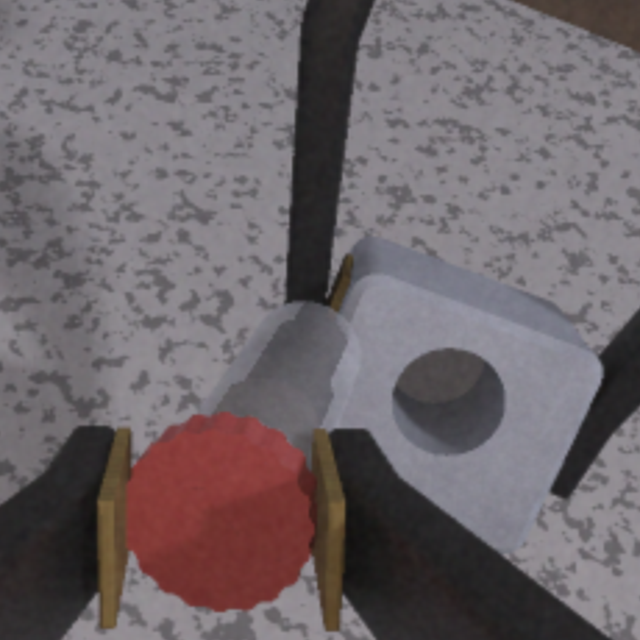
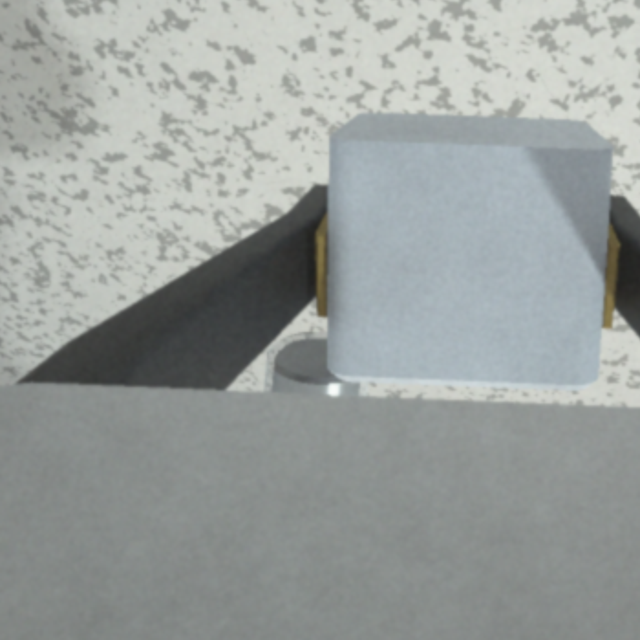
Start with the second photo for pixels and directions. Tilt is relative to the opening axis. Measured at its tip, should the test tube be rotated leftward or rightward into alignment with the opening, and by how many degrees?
Leftward, 6°

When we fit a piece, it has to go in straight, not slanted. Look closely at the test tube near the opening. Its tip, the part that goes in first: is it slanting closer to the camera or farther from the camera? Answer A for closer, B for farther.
A

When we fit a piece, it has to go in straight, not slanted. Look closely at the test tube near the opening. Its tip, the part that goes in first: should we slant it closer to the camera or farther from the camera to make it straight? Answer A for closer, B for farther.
B

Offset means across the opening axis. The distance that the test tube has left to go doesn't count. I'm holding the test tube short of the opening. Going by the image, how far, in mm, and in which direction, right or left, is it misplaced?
30 mm, left

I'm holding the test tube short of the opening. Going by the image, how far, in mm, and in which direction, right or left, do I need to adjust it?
30 mm, right

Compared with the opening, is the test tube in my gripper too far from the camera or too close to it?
It's too far from the camera.

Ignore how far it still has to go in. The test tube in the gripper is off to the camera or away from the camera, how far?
Away from the camera, 3 mm.
